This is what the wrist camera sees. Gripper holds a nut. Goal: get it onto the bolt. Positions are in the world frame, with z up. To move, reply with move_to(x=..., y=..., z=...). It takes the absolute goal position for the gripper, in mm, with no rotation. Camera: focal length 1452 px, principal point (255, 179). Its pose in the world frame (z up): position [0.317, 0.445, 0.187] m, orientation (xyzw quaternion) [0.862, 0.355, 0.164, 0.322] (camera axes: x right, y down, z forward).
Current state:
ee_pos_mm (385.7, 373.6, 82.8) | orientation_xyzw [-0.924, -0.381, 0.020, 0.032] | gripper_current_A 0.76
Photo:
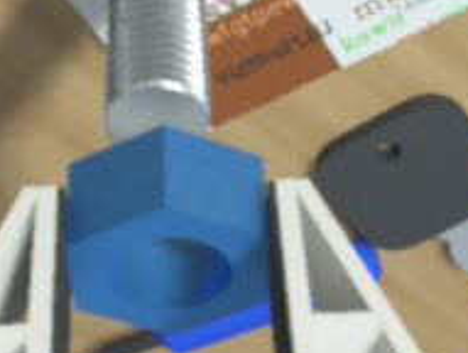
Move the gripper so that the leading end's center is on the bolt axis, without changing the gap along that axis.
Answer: move_to(x=386.8, y=371.0, z=82.8)
